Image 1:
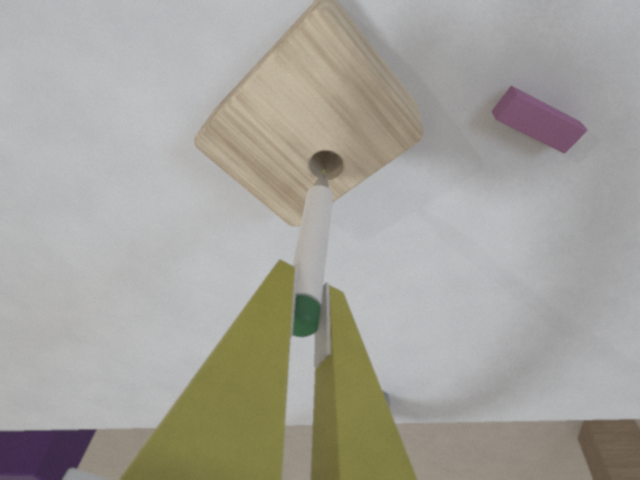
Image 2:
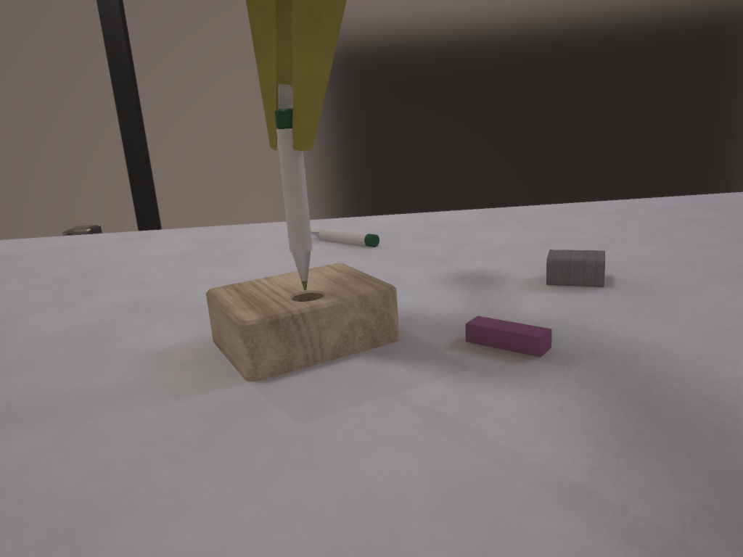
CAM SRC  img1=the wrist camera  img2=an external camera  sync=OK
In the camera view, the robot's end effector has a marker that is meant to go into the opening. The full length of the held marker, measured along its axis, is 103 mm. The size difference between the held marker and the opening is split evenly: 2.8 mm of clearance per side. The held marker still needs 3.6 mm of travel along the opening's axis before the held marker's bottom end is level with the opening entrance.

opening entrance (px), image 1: (326, 166)
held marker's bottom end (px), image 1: (323, 170)
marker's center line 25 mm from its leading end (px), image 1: (319, 197)
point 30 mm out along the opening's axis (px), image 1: (321, 198)
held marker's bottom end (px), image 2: (305, 290)
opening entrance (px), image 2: (307, 295)
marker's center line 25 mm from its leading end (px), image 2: (301, 248)
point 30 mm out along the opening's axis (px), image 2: (302, 246)
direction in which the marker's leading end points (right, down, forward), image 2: [0.07, 0.96, 0.28]
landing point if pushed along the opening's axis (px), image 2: (305, 295)
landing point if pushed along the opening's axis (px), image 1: (324, 167)
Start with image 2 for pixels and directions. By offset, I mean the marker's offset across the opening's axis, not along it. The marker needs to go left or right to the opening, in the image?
Right
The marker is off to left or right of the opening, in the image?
Left
